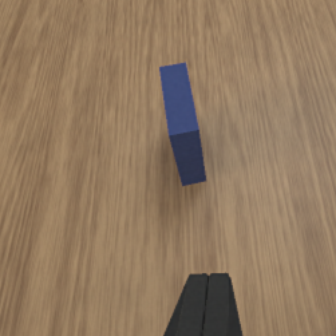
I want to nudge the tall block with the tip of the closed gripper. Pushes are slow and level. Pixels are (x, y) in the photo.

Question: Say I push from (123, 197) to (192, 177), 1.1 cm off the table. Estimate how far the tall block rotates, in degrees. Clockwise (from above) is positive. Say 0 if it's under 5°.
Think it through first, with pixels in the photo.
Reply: In the photo, it goes mostly right.
The center of mass is at (184, 126). Projected to the push's height, it's at (187, 146).
The push's line passes below the center of mass.
Pushing right, below the center of mass, turns it counterclockwise.
Answer: -22
